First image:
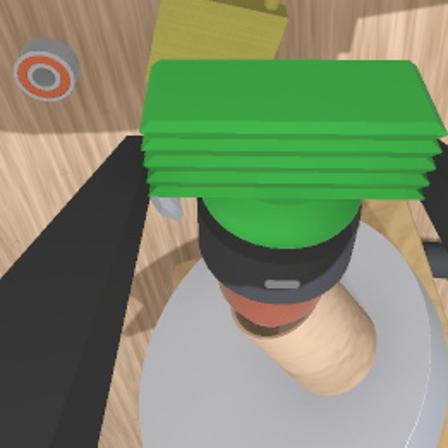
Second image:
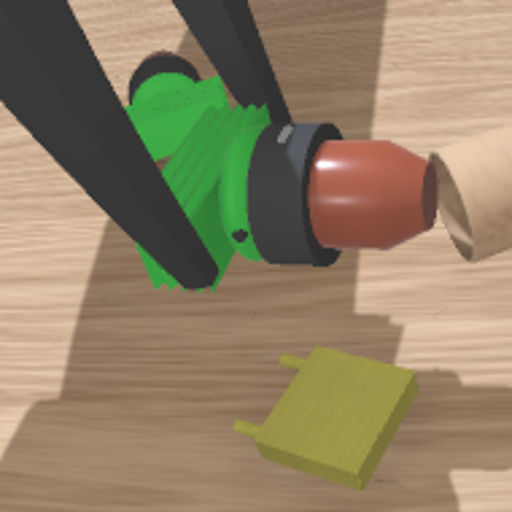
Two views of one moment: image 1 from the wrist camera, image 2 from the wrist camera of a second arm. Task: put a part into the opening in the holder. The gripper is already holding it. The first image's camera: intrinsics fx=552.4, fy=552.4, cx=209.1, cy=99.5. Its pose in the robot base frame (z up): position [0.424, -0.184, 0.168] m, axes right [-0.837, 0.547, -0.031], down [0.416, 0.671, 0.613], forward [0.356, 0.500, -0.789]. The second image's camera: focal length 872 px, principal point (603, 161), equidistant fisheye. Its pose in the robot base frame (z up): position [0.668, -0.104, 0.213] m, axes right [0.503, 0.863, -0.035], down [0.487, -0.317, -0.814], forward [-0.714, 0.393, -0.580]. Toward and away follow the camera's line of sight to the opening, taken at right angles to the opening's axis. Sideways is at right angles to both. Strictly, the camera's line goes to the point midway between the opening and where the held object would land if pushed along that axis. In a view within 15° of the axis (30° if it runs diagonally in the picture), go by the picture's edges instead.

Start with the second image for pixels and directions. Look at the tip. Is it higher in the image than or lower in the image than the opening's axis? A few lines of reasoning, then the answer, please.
Tip at (430, 195), opening at (450, 207)
Gap along the axis ≈ 4.9 mm
Pushed straight in, it lands at (447, 189)
Its miss has a component of 17.7 px up in the image
Scale that way ≈ 3.79 px/mm
Offset = 17.7 / 3.79 = 4.7 mm
Answer: Higher

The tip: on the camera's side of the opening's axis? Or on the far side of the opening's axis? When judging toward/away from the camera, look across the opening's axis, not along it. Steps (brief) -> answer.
The second image: tip at (430, 195), opening at (450, 207)
The first image: tip at (268, 297), opening at (275, 287)
Let g be the gap along the axis, d the offset away from the second image's camera, and s the offset downward in the second image
s ≈ -4.7 mm
In the second image it looks 4.0 mm out along the axis: 0.98 g + 0.22 d = 4.0
In the first image it looks -3.4 mm across the axis (right is positive): 1.0 d - 0.06 s = -3.4
Solving: g = 4.9 mm, d = -3.7 mm
Answer: Camera's side

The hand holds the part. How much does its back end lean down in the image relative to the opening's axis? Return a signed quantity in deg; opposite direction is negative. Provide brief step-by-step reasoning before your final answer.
Tip at (430, 195)
50 mm back along its center line: (256, 193)
If it were straight, that would be at (249, 260)
The difference has a component of 65.1 px up in the image
At about 3.82 px/mm, that's 65.1 / 3.82 = 17.0 mm
Its back end leans asin(17.0 / 50) = 20° that way, so its tip points down in the image
Answer: -20

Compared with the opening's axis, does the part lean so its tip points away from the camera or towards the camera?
Towards

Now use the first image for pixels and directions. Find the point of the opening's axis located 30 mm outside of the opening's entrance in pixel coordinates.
(221, 232)

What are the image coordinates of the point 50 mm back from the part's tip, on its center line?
(279, 176)

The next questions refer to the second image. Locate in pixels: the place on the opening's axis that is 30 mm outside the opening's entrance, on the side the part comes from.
(345, 245)

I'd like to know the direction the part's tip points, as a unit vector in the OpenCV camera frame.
[1.00, 0.01, -0.04]

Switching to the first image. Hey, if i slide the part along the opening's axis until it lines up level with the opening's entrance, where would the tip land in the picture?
(276, 306)
